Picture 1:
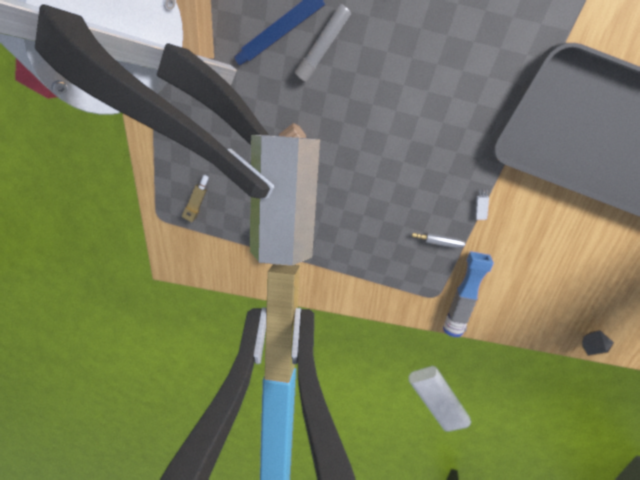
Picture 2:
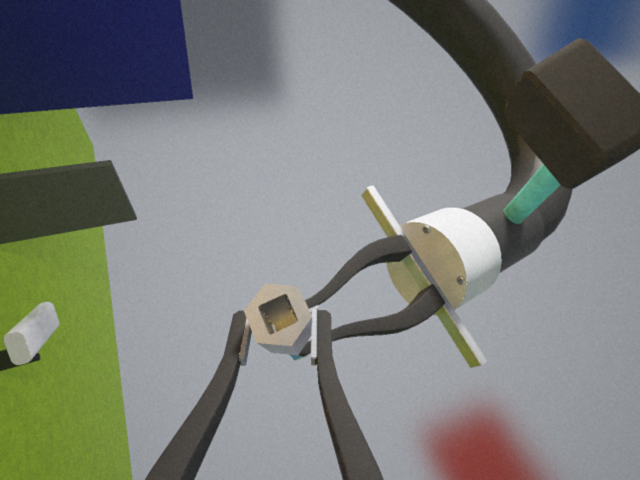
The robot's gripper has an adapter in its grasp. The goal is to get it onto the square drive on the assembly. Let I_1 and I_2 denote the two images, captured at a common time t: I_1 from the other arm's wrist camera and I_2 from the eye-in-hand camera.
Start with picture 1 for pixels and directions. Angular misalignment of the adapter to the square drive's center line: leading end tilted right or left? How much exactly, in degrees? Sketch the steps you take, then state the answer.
Leading end at (280, 255)
30 mm back along its center line: (284, 165)
If it were straight, that would be at (284, 165)
The difference has a component of 0.0 px right
At about 3.19 px/mm, that's 0.0 / 3.19 = 0.0 mm
Its rear end leans asin(0.0 / 30) = 0° that way
Answer: 0°
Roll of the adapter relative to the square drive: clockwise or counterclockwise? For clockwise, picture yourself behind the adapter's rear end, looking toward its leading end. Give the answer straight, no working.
counterclockwise
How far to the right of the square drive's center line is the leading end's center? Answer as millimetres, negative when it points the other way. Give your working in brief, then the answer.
Leading end at (280, 255), square drive at (284, 268)
Gap along the axis ≈ 4.7 mm
Pushed straight on, it lands at (280, 268)
Its miss has a component of 4.0 px left
Scale that way ≈ 2.93 px/mm
Offset = 4.0 / 2.93 = 1.4 mm
Answer: -1.4
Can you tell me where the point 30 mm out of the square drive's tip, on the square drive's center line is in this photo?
(288, 180)
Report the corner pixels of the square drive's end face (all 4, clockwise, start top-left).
(274, 262), (300, 265), (295, 275), (266, 271)
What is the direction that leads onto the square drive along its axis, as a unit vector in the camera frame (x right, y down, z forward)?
[-0.07, 0.96, 0.28]
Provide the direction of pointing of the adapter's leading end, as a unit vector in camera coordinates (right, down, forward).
[-0.07, 0.96, 0.28]
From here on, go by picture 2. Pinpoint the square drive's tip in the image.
(287, 329)
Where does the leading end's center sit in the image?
(287, 330)
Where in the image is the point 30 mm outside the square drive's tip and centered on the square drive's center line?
(280, 317)
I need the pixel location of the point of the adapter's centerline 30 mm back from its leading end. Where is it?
(280, 318)
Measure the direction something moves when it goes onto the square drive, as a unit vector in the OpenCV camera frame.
[-0.01, 0.37, 0.93]
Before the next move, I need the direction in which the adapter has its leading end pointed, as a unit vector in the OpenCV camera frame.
[-0.01, 0.37, 0.93]
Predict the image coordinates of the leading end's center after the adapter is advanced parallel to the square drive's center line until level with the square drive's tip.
(288, 332)
